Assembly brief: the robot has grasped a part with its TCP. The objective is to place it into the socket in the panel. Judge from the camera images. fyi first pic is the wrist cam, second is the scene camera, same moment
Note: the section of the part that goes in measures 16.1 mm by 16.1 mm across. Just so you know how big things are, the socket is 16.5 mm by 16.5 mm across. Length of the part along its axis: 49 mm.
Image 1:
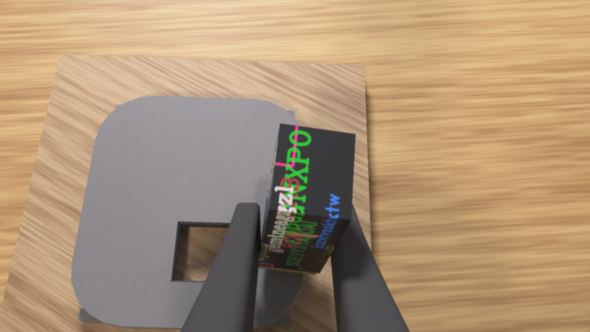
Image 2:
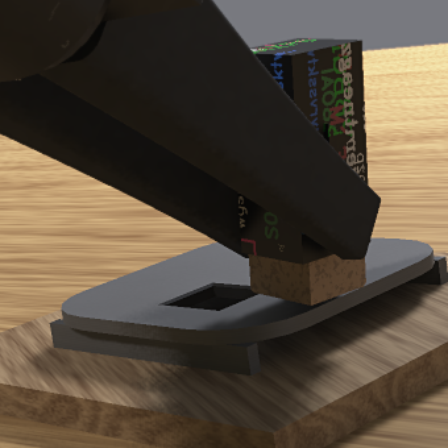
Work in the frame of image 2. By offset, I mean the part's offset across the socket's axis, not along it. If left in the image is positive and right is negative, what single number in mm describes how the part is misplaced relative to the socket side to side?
-18.9 mm
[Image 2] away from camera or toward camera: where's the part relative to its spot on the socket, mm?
toward camera, 14.1 mm
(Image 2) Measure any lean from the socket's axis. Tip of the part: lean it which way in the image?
Right
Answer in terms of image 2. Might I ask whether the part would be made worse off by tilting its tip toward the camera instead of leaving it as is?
No
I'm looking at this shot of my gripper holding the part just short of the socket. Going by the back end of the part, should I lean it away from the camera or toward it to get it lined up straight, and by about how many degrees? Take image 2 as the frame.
Away from the camera, 2°
